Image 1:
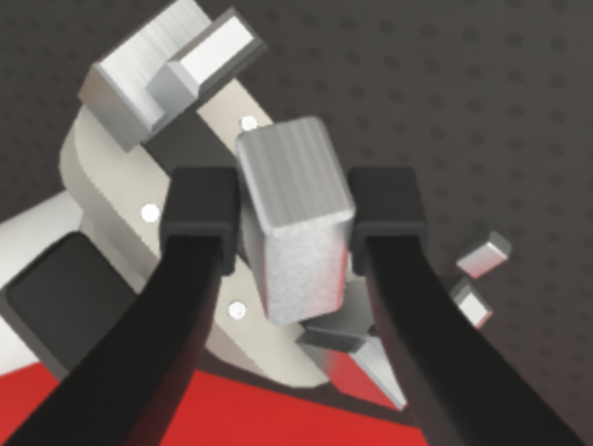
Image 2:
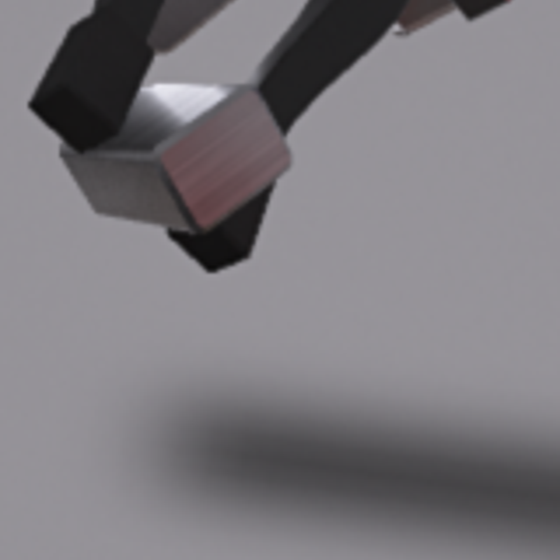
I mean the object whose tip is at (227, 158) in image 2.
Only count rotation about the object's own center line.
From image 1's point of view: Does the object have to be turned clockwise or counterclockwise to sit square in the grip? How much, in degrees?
clockwise, 17°
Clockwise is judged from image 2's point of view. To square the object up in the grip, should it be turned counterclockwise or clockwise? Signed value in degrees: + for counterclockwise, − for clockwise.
17
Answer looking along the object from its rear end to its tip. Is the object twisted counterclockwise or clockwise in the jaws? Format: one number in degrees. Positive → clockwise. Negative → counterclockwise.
-17
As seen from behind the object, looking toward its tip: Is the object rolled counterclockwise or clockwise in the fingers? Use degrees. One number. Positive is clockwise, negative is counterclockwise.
-17
